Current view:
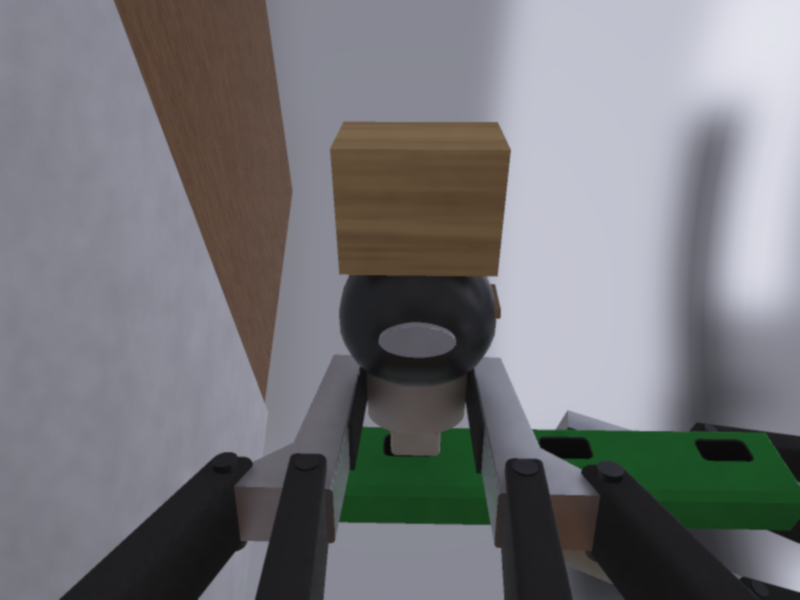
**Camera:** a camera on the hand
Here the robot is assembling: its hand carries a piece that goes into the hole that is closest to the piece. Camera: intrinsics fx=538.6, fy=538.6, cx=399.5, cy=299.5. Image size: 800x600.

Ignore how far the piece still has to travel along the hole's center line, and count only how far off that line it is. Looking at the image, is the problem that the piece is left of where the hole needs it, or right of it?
It's right of it.

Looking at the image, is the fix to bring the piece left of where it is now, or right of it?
The fix is to bring it left.

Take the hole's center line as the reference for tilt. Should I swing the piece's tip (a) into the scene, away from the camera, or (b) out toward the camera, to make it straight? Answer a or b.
a

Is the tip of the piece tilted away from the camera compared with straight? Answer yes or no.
no

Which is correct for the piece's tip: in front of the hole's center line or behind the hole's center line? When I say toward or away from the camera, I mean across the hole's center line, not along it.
in front

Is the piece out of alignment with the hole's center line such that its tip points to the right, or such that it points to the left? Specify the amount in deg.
0 degrees

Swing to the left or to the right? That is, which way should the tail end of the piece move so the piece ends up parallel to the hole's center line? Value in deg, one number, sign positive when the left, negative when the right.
0

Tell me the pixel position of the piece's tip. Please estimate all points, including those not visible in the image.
(415, 447)

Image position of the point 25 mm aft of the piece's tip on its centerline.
(416, 381)

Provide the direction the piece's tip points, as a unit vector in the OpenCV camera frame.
[0.00, 0.85, 0.53]

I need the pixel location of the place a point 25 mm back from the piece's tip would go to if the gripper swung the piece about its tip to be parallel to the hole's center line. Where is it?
(417, 387)

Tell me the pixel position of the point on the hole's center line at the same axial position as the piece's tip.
(408, 431)
